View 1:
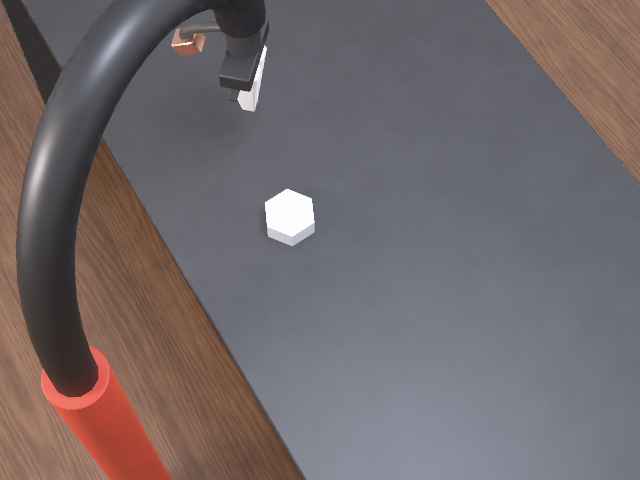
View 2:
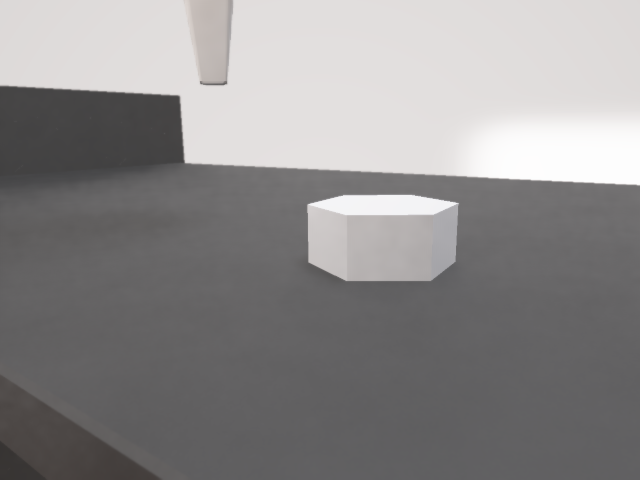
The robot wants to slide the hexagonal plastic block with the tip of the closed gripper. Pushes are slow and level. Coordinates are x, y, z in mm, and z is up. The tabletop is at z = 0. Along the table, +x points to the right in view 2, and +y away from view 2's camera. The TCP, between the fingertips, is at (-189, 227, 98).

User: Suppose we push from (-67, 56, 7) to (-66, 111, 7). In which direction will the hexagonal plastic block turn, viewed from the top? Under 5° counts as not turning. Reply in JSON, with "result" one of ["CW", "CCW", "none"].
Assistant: {"result": "CCW"}
